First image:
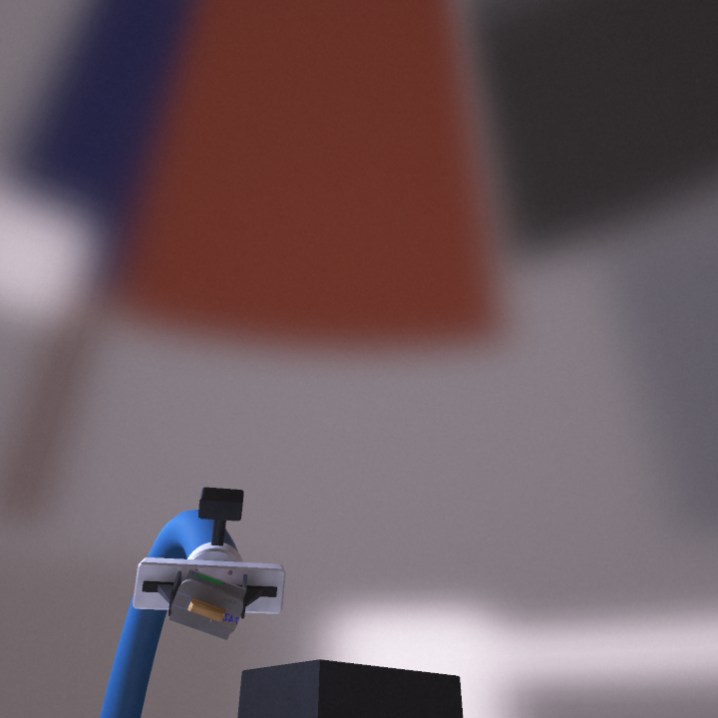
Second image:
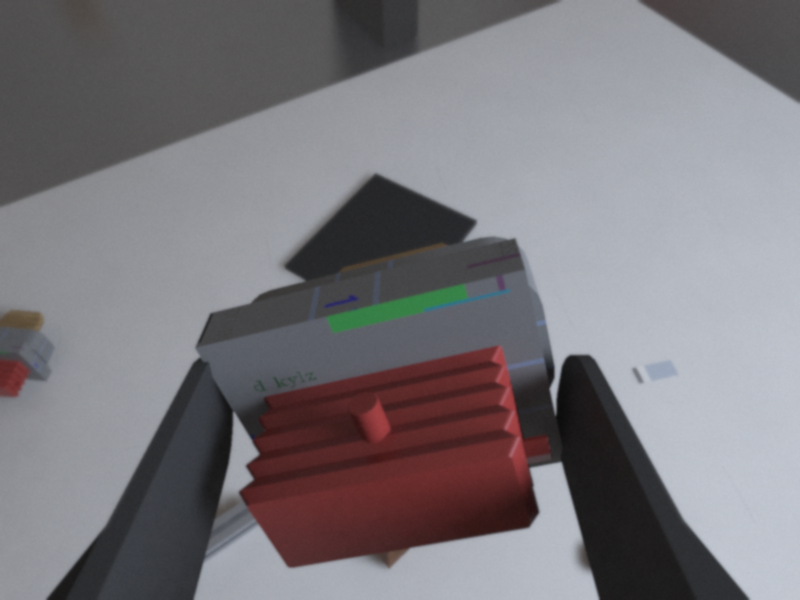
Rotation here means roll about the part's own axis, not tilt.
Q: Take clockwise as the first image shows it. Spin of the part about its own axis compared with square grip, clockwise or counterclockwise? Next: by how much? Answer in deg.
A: Clockwise, 16.2°
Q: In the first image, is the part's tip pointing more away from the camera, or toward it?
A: Toward
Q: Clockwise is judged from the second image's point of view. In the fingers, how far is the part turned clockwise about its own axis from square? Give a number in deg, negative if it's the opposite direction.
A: -16.2
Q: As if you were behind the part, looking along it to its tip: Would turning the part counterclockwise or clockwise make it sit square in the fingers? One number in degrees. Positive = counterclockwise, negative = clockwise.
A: -16.2
